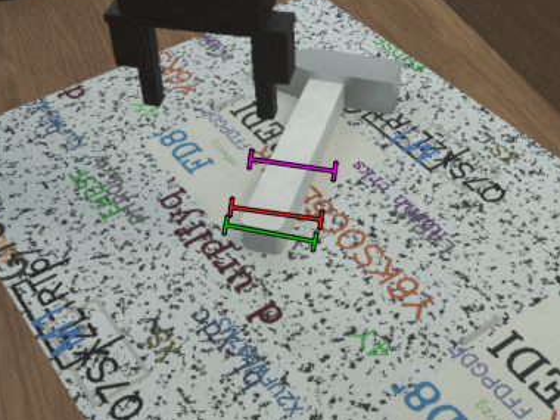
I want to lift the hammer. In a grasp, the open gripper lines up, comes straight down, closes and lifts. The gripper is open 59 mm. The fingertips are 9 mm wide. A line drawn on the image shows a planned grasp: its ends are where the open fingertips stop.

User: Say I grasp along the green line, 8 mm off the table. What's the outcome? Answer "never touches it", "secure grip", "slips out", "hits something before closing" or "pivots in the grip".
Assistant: pivots in the grip
